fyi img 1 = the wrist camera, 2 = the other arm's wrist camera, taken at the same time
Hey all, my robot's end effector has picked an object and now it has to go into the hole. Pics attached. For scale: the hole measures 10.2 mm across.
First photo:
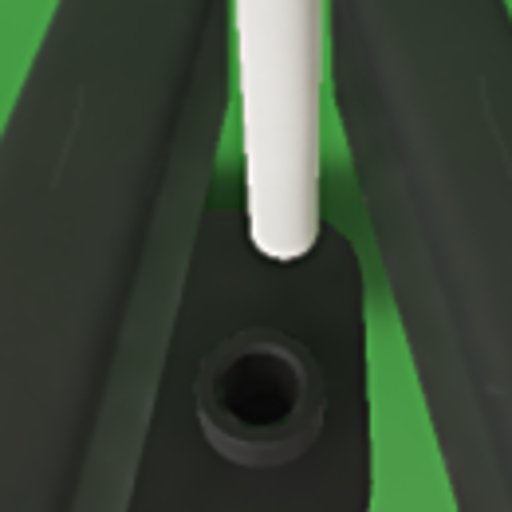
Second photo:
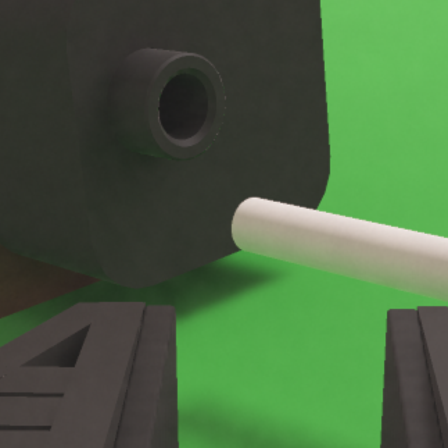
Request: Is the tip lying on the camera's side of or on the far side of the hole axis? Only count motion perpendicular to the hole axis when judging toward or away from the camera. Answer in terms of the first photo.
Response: far side
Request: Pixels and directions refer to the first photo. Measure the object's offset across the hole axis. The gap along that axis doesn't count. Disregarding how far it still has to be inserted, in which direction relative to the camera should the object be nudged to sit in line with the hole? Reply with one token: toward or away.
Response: toward
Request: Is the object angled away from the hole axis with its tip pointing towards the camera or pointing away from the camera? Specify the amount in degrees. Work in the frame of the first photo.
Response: 0°
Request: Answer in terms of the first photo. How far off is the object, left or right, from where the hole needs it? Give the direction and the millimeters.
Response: 4 mm right
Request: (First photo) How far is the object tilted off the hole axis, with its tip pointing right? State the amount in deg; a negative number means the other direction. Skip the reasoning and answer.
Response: 0
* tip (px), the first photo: (284, 228)
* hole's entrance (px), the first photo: (260, 386)
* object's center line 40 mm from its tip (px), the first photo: (280, 55)
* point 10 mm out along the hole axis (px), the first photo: (258, 358)
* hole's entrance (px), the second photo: (187, 107)
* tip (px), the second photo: (251, 224)
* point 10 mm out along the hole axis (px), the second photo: (233, 114)
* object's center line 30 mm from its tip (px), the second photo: (411, 261)
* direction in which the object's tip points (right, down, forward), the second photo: [-0.72, -0.18, 0.67]
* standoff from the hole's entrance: 16 mm
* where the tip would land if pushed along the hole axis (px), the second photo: (180, 208)
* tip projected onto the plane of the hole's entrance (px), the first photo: (285, 278)
